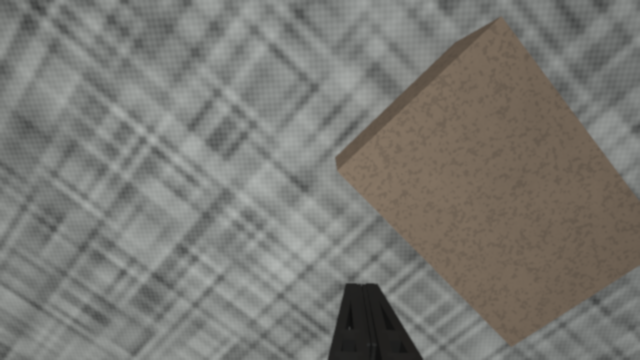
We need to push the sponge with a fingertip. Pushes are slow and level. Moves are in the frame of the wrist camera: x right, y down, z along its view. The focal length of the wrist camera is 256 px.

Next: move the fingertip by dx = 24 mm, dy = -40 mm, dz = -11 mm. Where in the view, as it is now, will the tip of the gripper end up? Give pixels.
[432, 197]

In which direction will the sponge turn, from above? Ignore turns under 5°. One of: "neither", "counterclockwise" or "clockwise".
clockwise
